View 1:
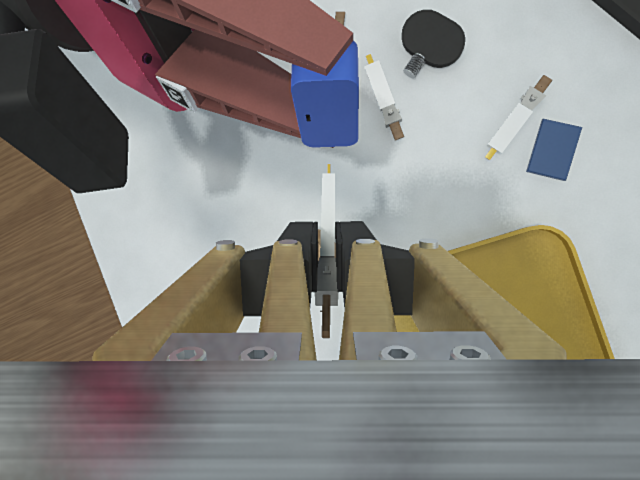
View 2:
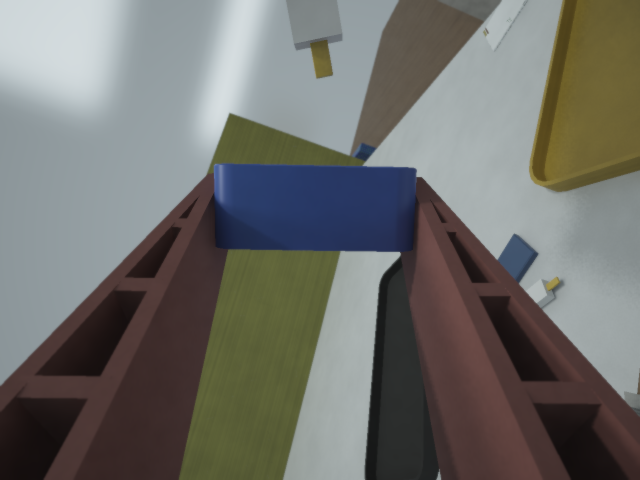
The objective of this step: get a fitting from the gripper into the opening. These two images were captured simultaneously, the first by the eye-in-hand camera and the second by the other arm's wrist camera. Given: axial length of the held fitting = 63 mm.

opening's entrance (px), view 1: (308, 118)
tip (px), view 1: (329, 167)
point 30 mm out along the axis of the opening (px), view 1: (306, 190)
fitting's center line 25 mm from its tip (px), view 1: (327, 225)
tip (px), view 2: (324, 76)
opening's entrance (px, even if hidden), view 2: (314, 166)
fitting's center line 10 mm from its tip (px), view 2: (316, 29)
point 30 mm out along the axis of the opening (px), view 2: (316, 12)
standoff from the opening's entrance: 19.9 mm
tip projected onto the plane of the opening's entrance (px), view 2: (322, 168)
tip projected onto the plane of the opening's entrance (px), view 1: (329, 120)
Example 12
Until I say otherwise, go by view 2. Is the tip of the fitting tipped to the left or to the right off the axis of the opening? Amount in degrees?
11° right
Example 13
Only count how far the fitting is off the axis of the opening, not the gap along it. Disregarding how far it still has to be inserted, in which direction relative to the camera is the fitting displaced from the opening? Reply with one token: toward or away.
away
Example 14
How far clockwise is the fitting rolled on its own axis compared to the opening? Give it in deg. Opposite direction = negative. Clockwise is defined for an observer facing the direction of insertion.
3
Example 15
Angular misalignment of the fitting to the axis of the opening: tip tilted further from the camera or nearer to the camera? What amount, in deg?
0°
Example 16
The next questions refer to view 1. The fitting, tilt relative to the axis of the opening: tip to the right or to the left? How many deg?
1° right
